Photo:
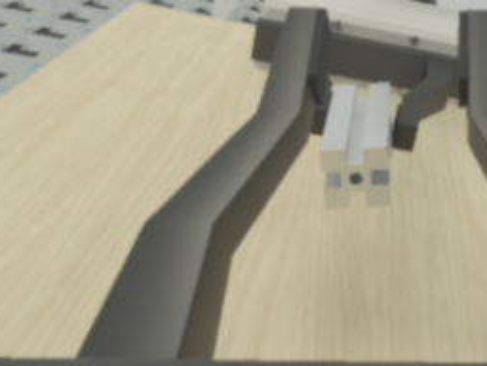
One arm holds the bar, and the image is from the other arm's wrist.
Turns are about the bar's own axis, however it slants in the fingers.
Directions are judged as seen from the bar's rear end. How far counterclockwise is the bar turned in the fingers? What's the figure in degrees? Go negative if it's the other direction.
-15
